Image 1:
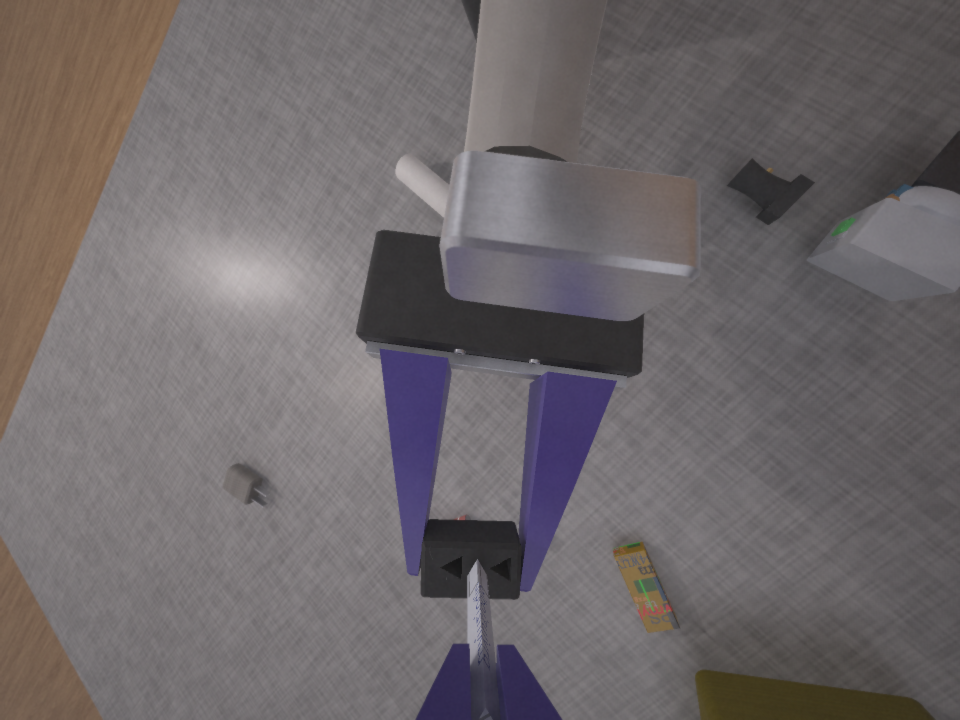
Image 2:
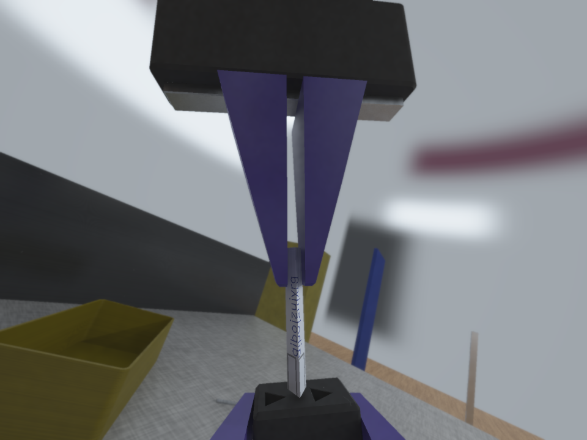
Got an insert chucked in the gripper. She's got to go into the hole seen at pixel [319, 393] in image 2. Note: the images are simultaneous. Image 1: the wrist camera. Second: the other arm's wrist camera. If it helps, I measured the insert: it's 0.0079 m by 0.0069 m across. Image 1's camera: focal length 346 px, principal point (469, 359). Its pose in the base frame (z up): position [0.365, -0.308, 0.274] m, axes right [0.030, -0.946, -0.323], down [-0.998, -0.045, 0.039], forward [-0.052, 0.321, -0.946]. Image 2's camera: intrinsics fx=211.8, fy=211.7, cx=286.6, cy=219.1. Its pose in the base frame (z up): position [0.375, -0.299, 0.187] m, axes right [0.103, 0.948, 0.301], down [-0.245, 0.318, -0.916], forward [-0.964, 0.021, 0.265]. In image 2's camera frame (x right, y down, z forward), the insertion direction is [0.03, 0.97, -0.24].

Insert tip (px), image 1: (477, 570)
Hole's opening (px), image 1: (454, 567)
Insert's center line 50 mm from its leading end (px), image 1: (483, 690)
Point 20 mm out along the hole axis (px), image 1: (452, 605)
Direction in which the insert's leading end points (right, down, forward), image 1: [-0.01, 0.00, 1.00]
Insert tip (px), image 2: (297, 391)
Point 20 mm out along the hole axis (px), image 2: (316, 340)
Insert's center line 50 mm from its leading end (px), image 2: (294, 266)
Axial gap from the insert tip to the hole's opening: 2 mm
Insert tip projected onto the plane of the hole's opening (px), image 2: (297, 396)
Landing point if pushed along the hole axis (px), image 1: (477, 567)
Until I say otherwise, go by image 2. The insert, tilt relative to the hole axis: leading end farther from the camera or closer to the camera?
Farther
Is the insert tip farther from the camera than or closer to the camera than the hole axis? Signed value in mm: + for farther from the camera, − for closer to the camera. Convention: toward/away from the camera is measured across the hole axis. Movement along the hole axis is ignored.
-2
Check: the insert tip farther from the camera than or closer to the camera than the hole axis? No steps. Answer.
Closer
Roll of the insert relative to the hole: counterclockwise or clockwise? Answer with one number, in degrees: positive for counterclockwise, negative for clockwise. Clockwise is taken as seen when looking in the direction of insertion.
32
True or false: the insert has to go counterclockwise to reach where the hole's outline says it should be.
False.
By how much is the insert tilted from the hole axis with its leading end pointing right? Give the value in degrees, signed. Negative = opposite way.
0
